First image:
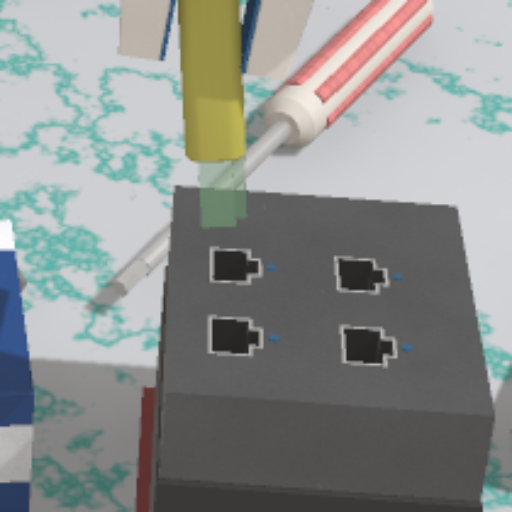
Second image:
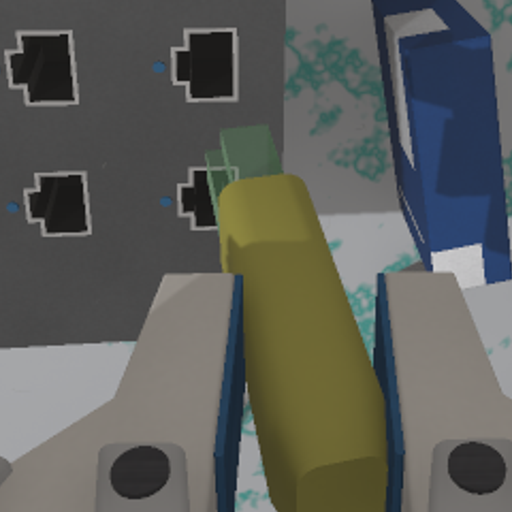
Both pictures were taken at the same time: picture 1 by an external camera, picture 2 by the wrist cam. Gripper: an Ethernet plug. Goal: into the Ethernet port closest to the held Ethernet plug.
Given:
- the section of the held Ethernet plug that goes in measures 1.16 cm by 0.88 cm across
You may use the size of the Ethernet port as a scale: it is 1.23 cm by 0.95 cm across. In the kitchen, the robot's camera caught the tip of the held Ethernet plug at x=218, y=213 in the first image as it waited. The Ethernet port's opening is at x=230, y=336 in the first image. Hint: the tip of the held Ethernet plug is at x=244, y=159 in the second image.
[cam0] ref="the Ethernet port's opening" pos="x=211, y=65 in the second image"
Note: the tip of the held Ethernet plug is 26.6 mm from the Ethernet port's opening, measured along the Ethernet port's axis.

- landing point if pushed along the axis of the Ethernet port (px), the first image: x=207, y=329
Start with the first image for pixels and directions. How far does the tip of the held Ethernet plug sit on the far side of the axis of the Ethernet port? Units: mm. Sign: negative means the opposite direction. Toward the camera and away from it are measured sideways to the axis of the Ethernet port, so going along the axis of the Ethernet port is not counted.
1.6
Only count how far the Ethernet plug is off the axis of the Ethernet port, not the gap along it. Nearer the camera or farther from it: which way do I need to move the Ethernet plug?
Nearer the camera.
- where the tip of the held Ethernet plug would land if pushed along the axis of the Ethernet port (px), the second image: x=239, y=74
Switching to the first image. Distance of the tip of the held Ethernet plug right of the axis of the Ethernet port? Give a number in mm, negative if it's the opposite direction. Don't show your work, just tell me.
-4.7
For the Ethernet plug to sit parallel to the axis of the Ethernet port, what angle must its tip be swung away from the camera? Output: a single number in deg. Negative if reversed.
1
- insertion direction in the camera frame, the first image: [-0.06, 0.87, 0.49]
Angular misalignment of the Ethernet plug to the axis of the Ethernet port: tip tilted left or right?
right
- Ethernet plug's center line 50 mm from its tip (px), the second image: x=326, y=449
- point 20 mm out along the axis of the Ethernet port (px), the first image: x=239, y=249
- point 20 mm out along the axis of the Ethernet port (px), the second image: x=211, y=126
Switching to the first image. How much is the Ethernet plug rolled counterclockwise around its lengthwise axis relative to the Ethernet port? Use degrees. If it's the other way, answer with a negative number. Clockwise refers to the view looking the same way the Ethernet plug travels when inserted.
1
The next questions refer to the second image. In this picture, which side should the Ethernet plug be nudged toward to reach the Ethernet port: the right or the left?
It should be nudged toward the left.
